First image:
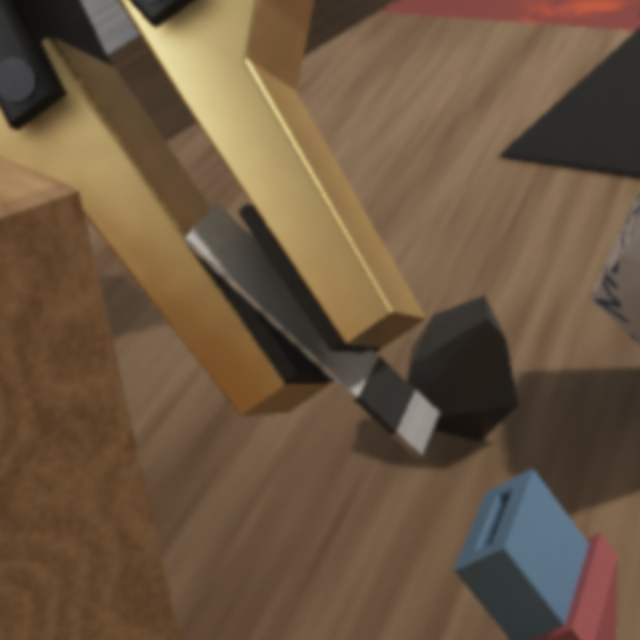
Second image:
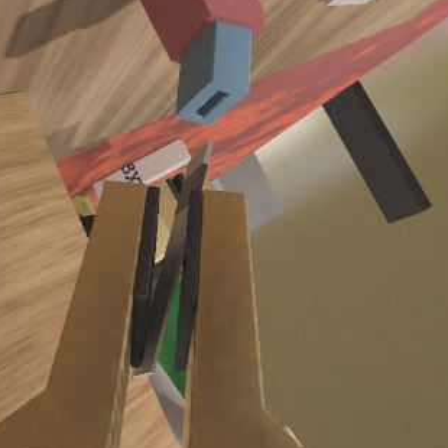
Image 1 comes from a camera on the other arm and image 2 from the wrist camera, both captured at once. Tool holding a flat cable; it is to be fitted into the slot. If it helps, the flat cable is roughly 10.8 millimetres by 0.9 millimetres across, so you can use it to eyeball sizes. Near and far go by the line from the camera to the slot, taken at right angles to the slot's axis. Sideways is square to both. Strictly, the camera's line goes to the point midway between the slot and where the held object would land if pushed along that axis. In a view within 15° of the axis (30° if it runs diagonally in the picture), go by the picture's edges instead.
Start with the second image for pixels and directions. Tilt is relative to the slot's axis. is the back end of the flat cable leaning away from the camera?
no

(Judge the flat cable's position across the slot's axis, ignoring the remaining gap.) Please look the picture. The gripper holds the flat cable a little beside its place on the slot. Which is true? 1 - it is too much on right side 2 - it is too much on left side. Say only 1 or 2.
2

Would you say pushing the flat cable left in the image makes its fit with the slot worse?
Yes

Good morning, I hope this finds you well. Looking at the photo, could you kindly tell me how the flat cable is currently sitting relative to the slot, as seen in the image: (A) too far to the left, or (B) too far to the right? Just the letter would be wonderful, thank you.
A

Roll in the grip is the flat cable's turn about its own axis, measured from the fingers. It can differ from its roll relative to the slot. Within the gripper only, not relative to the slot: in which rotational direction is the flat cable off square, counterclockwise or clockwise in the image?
Clockwise

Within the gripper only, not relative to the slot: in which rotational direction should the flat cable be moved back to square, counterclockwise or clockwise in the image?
Counterclockwise

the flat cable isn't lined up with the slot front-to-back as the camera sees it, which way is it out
forward, toward the camera

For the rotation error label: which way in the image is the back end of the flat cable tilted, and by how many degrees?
Left, 10°

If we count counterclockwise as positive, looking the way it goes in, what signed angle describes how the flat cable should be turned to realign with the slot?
-5°

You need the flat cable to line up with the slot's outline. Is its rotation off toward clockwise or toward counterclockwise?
It's off toward counterclockwise.

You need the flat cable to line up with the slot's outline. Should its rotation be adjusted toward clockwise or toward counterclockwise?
It should be adjusted toward clockwise.
